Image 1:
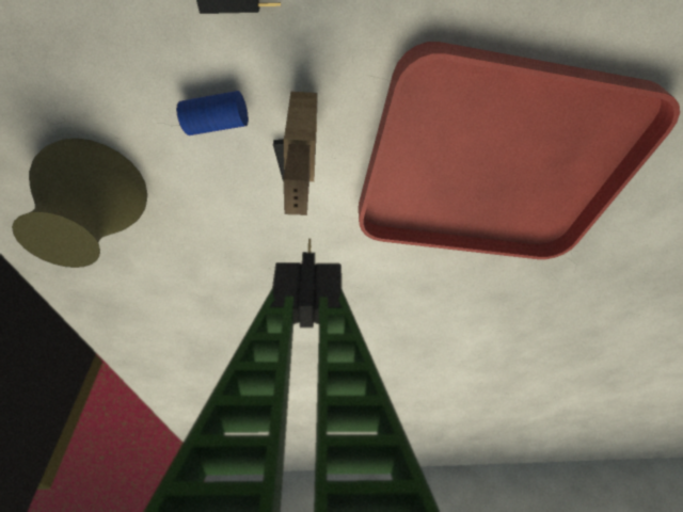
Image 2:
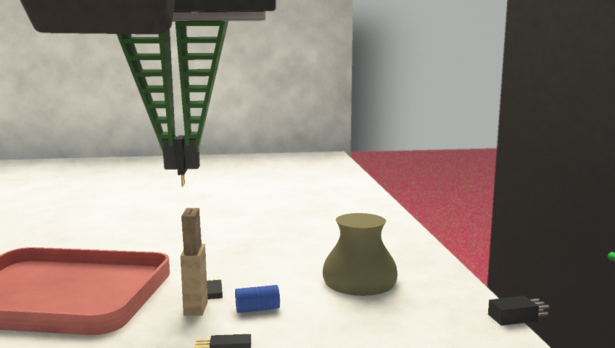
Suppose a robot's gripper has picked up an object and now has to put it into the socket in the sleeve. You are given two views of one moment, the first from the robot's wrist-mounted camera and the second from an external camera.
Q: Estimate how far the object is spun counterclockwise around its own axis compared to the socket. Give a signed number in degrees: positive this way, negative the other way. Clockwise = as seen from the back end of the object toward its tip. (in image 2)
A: 2
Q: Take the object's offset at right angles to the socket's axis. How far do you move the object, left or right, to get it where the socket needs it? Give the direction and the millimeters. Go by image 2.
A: 3.4 mm right
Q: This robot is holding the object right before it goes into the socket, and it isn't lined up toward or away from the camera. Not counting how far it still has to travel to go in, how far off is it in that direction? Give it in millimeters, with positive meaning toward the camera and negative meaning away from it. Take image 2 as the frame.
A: -12.7 mm
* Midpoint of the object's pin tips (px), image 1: [309, 246]
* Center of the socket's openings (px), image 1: [295, 198]
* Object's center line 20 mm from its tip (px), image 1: [307, 285]
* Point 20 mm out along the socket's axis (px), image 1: [292, 231]
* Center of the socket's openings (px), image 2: [190, 211]
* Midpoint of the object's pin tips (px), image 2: [183, 185]
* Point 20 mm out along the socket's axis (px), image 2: [188, 183]
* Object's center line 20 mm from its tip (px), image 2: [181, 157]
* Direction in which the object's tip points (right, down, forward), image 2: [0.00, 0.96, 0.29]
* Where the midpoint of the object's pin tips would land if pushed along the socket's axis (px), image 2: [184, 205]
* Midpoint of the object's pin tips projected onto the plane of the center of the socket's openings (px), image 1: [311, 222]
